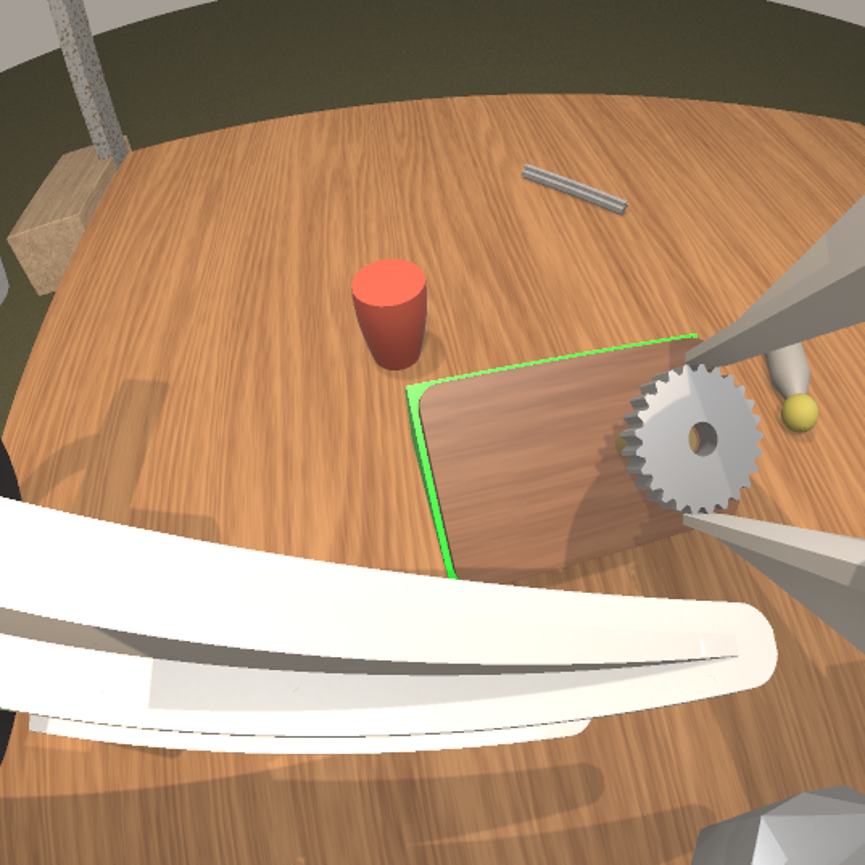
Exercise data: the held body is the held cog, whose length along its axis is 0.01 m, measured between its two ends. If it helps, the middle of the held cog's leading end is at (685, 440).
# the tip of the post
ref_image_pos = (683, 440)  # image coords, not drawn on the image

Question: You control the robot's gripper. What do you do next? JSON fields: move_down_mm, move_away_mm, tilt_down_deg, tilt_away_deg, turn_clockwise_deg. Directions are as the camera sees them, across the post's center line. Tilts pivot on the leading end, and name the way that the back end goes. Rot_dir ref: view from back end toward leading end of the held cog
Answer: {"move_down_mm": 0.1, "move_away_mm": 0.0, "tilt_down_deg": 0, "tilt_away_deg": 0, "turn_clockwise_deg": 0}
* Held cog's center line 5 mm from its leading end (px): (694, 439)
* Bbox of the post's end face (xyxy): [669, 425, 696, 456]
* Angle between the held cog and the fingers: 8°
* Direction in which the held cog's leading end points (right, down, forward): [-0.19, 0.02, 0.98]
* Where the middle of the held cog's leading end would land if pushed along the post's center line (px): (683, 440)
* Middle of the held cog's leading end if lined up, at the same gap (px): (685, 440)
